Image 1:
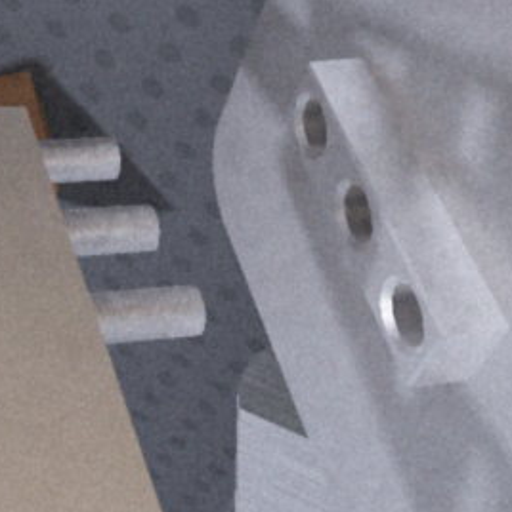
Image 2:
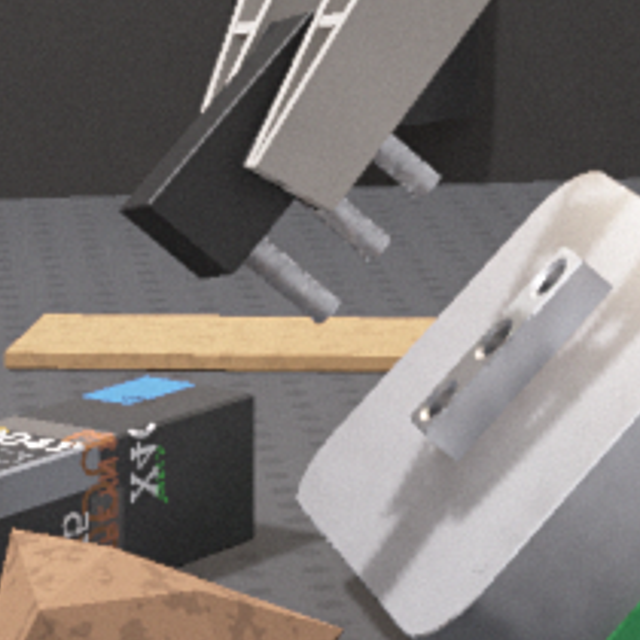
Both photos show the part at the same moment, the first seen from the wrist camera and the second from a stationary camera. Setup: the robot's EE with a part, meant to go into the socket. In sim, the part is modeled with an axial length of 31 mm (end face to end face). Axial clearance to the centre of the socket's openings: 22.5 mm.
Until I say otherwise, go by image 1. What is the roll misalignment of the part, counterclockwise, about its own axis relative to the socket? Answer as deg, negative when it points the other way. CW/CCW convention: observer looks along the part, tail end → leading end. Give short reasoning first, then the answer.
Across its leading end, its midline runs from (146, 243) to (153, 211)
Matched to the socket, that would run from (144, 239) to (155, 215)
So it's rolled about 16° counterclockwise
Answer: 16
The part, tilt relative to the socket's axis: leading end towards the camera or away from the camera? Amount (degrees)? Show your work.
If it were straight, the part would be seen about 71° from end-on
It's seen about 68° from end-on
Its tail end leans 71 - 68 = 3° towards the camera, so its leading end points away from the camera
Answer: away, 3 degrees
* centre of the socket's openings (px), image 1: (352, 214)
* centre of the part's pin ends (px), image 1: (150, 227)
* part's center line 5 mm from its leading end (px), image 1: (104, 230)
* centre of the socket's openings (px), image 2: (494, 338)
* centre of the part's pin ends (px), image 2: (379, 249)
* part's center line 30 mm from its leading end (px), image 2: (223, 115)
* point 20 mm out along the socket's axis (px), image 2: (396, 254)
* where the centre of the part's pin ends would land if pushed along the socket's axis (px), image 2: (489, 343)
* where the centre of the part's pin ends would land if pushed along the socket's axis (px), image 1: (348, 206)
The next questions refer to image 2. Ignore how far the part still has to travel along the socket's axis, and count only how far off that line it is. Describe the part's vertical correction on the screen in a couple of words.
Move it up
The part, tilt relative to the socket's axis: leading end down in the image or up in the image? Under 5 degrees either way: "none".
none
